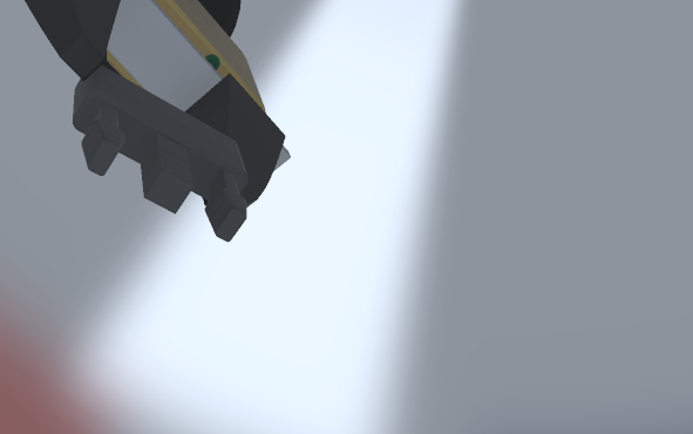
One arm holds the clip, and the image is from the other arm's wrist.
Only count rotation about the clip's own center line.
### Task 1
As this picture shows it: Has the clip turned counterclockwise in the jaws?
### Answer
Yes
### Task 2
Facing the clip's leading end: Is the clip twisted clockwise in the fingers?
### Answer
No
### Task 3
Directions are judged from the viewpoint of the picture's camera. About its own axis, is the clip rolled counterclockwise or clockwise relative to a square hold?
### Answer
Counterclockwise
